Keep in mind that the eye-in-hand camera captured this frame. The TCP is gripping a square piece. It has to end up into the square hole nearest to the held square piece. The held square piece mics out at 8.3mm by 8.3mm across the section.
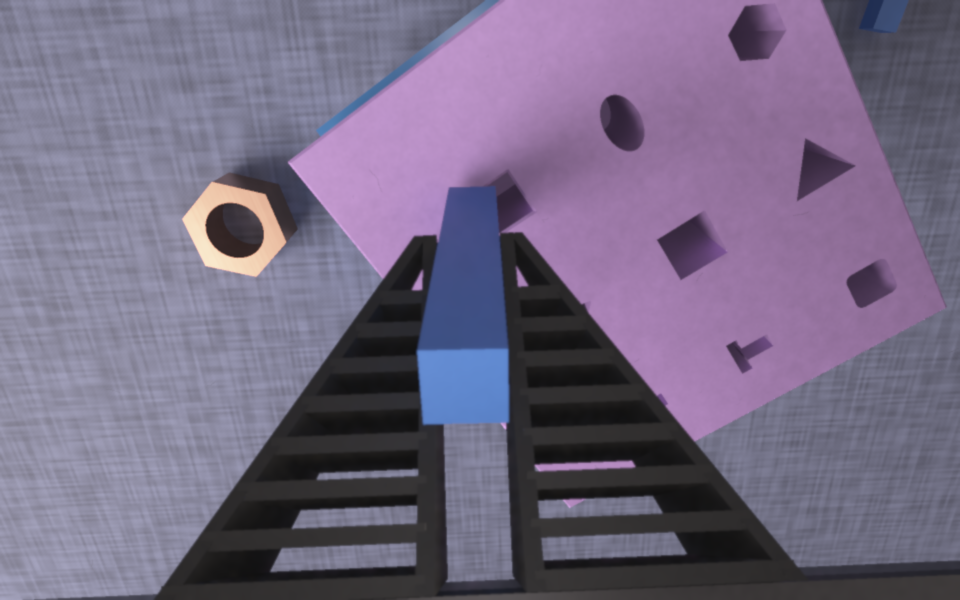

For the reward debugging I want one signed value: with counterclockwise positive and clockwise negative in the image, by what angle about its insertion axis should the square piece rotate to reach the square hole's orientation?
33°

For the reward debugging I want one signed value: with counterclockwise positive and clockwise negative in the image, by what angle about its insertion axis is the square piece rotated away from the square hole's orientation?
-33°

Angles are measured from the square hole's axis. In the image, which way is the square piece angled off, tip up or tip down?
Tip up

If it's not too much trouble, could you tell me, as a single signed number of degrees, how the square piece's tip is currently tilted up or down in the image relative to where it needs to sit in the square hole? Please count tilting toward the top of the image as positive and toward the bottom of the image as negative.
+2°

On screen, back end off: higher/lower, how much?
Lower, 2°

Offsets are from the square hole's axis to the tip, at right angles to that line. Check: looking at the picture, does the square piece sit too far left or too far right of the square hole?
Too far left
